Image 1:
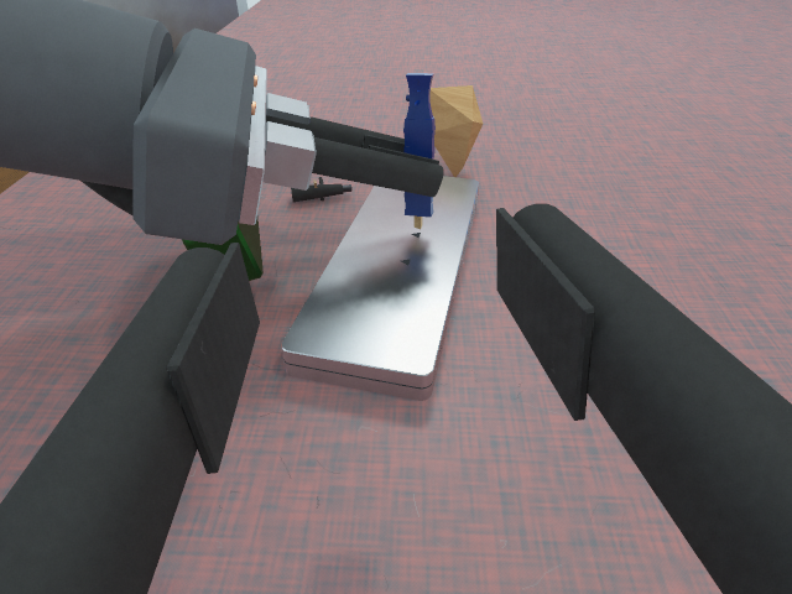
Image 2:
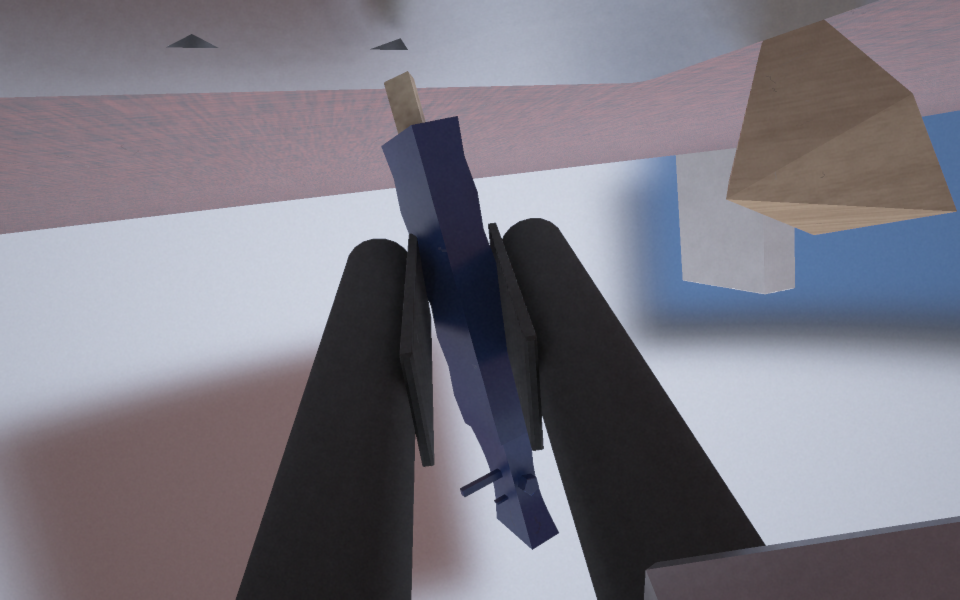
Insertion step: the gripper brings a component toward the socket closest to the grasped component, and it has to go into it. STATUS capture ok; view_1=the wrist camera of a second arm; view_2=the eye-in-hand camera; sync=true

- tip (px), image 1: (418, 227)
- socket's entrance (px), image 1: (416, 234)
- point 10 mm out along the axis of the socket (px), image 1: (417, 217)
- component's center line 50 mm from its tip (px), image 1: (419, 125)
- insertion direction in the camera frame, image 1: [0.00, 0.78, 0.63]
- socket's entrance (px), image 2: (392, 46)
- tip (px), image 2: (401, 76)
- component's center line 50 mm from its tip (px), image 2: (493, 406)
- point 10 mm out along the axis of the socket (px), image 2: (403, 123)
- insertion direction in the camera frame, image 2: [-0.13, -0.97, -0.18]
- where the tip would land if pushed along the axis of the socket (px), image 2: (397, 48)
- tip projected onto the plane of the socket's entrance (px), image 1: (418, 234)
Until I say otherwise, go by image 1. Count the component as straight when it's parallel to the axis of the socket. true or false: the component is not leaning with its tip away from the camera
true
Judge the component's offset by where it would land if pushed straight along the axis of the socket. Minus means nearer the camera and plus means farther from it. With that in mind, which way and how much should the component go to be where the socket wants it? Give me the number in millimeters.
-0.8 mm
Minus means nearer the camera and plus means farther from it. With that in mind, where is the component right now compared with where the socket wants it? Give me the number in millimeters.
+0.8 mm
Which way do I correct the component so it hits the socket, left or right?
left
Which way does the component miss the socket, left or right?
right
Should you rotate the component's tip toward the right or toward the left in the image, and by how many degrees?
Toward the left, 2°
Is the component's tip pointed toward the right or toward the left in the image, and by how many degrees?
Toward the right, 2°
